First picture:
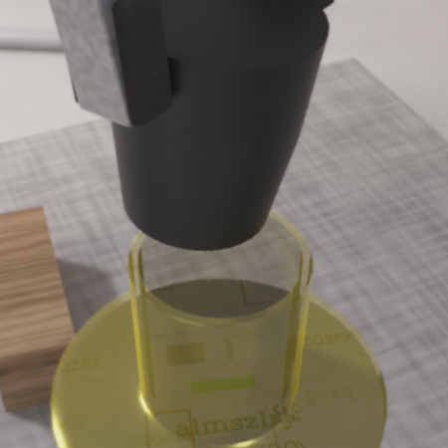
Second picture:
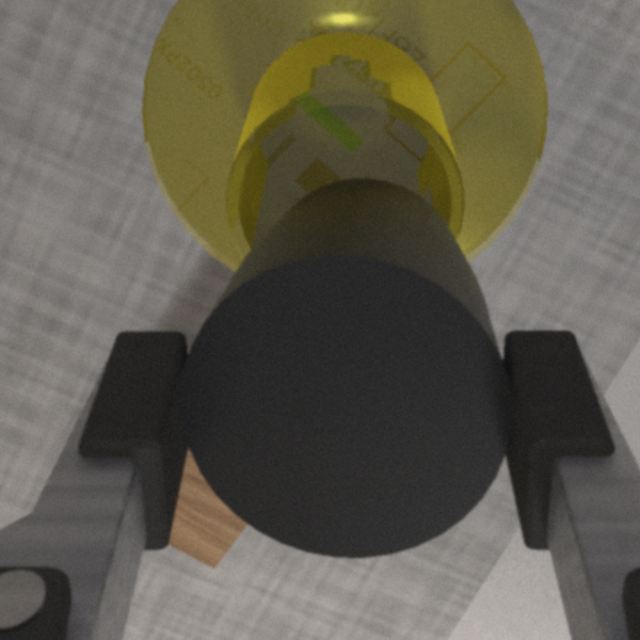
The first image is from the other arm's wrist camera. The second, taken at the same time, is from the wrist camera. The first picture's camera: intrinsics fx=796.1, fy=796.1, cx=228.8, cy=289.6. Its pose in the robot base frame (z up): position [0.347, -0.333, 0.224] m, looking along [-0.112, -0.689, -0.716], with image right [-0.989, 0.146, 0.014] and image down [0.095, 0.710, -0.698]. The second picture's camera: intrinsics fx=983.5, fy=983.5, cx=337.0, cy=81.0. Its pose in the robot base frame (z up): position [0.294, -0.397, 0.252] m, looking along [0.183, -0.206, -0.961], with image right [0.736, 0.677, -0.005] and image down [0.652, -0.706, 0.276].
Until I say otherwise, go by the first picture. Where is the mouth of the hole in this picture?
x=220, y=257
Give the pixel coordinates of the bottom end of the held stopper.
x=196, y=201
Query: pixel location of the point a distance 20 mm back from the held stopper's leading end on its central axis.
x=208, y=99
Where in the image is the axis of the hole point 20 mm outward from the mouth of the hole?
x=221, y=168
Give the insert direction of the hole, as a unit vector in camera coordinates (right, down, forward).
[-0.01, 0.70, 0.72]
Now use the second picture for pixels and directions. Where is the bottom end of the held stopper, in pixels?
x=364, y=270
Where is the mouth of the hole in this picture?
x=345, y=206
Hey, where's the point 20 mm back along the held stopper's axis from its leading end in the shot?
x=353, y=342
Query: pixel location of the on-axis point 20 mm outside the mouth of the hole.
x=345, y=272
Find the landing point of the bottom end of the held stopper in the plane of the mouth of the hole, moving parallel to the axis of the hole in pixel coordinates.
x=362, y=229
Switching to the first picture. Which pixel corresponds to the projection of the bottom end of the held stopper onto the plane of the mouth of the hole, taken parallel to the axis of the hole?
x=197, y=255
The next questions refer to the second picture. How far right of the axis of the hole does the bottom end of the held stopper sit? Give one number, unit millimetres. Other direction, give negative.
2.3
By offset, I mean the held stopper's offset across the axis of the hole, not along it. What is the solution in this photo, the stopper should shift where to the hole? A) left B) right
A
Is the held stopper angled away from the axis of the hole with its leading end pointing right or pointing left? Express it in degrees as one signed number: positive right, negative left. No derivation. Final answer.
4
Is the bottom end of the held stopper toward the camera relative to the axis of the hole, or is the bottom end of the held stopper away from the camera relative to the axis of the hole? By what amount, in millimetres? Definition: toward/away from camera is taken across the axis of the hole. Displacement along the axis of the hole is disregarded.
Away, 3.5 mm
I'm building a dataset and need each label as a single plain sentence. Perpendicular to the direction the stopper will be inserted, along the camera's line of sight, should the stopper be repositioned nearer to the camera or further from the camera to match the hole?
It should be repositioned nearer to the camera.
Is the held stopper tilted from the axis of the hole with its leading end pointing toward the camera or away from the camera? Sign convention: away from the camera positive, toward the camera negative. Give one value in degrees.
5
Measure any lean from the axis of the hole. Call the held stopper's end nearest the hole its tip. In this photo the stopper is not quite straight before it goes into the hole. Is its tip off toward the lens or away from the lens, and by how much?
Away from the lens, 5°
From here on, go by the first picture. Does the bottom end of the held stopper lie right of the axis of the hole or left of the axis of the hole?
Left
